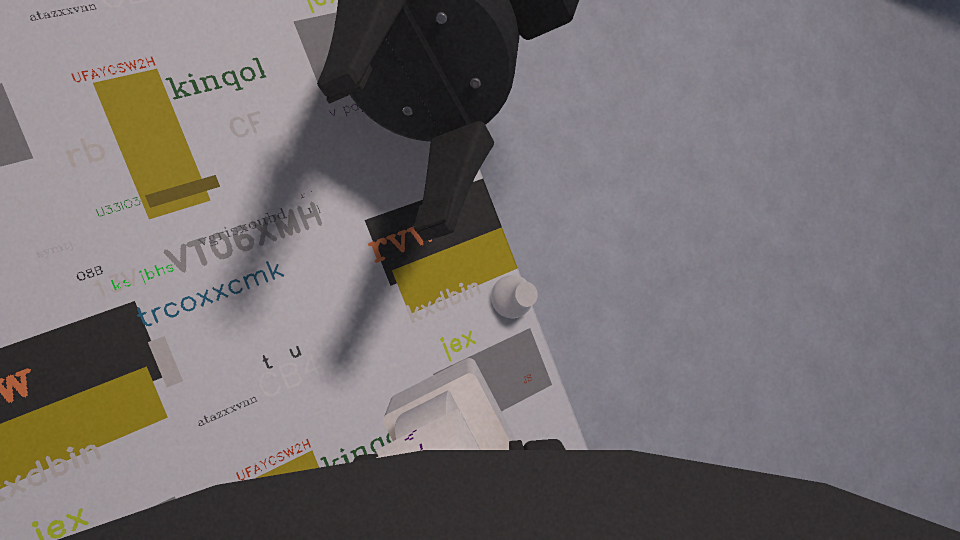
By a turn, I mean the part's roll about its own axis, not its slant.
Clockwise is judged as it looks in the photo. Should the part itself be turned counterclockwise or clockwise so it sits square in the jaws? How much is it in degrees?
Clockwise, 23.1°
